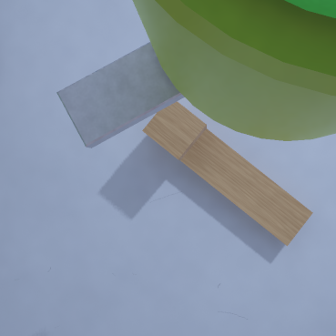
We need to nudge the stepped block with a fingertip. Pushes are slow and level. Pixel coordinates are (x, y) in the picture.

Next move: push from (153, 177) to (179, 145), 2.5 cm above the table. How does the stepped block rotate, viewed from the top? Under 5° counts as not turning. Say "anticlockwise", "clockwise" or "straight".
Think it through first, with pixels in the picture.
In the picture, it goes mostly up.
The center of mass is at (212, 159).
The push's line passes left of the center of mass.
Pushing up, left of the center of mass, turns it clockwise.
Answer: clockwise
